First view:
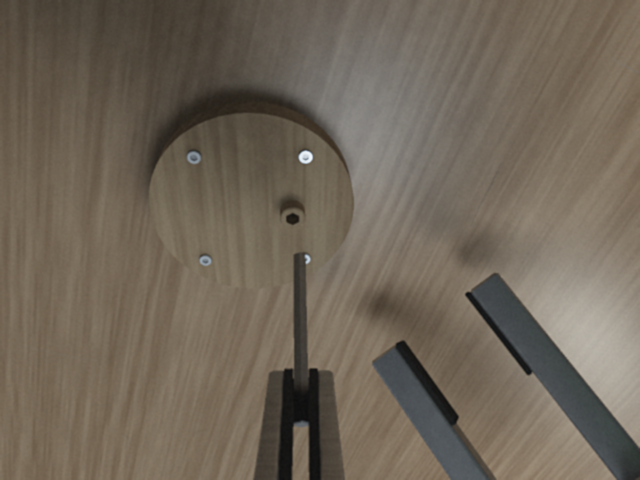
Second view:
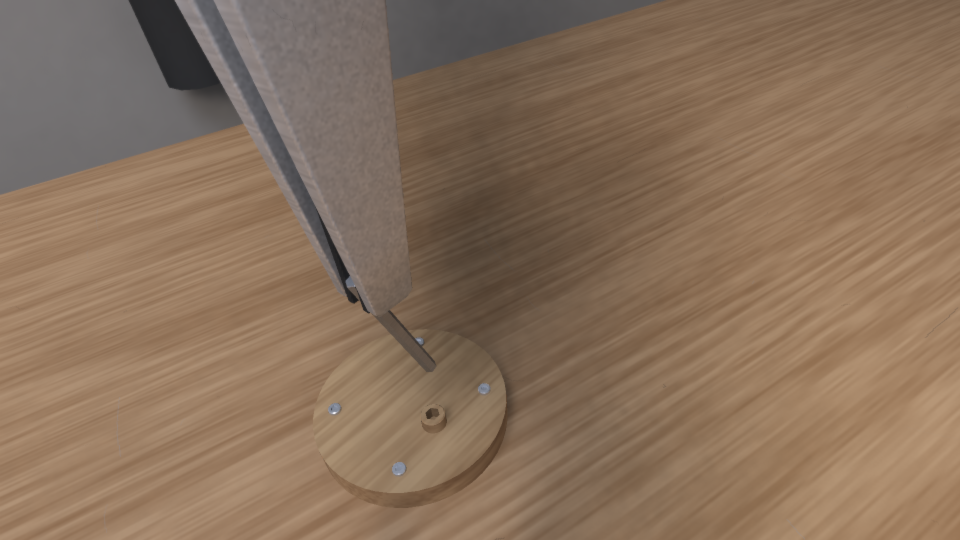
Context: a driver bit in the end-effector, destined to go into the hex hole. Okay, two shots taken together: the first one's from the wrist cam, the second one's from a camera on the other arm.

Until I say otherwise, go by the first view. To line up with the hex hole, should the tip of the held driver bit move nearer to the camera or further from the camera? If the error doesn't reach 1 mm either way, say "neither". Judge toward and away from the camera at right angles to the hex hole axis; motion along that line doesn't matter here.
Further

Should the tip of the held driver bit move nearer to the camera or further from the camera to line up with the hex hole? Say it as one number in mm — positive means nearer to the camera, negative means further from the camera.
-2.2

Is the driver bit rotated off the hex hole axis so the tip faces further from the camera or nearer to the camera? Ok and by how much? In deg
Nearer, 19°

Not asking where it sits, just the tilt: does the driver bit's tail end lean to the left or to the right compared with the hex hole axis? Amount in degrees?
Left, 2°

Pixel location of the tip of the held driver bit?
(299, 255)

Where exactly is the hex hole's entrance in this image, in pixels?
(292, 219)

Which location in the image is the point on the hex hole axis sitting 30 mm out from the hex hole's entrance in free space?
(294, 273)

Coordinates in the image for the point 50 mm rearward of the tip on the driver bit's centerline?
(301, 422)

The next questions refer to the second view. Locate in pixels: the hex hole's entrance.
(432, 413)

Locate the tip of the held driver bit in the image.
(430, 366)

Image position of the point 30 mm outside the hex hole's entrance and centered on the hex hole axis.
(419, 356)

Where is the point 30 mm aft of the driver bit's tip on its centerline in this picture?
(389, 321)

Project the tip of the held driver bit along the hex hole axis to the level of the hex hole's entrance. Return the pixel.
(440, 411)

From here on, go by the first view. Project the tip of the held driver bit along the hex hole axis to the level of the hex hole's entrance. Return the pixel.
(297, 213)

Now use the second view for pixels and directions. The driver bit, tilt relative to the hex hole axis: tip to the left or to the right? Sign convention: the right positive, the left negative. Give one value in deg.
16

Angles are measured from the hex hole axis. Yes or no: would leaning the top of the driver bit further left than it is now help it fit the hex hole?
no

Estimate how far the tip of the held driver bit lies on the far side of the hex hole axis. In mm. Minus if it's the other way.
0.0
